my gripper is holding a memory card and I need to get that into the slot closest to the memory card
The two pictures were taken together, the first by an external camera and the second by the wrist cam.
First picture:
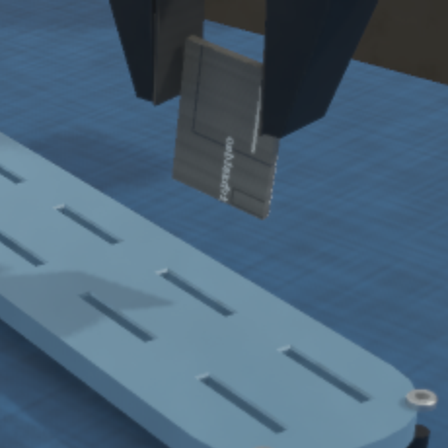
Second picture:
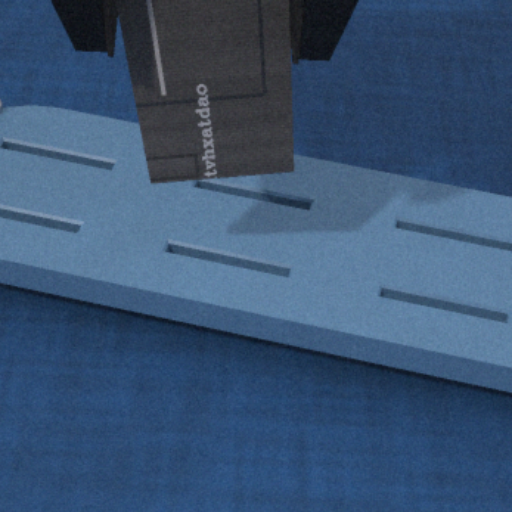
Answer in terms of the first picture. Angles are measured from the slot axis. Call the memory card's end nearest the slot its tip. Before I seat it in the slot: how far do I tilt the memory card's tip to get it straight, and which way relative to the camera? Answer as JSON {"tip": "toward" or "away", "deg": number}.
{"tip": "toward", "deg": 7}
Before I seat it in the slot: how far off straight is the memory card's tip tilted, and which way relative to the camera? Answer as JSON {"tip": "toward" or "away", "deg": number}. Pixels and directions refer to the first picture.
{"tip": "away", "deg": 7}
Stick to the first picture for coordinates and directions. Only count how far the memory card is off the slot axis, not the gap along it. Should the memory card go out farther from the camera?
No
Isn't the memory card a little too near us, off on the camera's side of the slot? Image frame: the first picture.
No
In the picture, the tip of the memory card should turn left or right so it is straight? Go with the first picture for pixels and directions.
right
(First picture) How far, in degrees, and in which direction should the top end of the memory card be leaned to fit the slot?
3° to the left
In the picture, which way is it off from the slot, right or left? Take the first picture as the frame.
right
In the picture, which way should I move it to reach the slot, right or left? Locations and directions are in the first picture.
left
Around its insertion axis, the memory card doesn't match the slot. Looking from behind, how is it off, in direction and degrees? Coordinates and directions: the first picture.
Counter-clockwise by 16°
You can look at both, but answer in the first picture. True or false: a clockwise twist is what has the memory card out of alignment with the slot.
False
